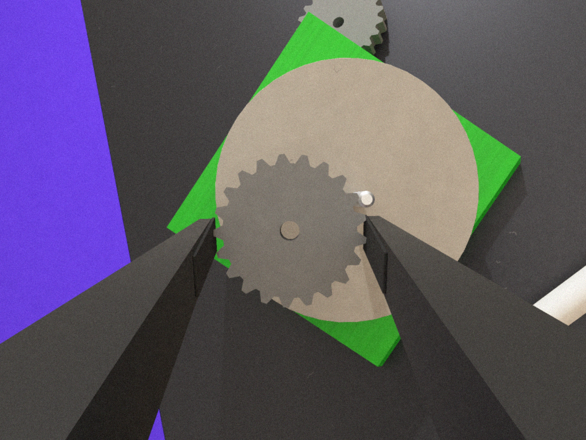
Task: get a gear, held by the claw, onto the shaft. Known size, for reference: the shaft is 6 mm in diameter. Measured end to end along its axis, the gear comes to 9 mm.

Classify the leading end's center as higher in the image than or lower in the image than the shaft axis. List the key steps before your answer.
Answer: Leading end at (290, 229), shaft at (366, 199)
Gap along the axis ≈ 8.5 mm
Pushed straight on, it lands at (290, 228)
Its miss has a component of 28.6 px toward the bottom of the picture
Scale that way ≈ 2.8 px/mm
Offset = 28.6 / 2.8 = 10.2 mm
=> Lower
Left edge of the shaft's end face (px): (361, 199)
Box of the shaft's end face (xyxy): [361, 193, 372, 204]
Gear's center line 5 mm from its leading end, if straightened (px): (290, 230)
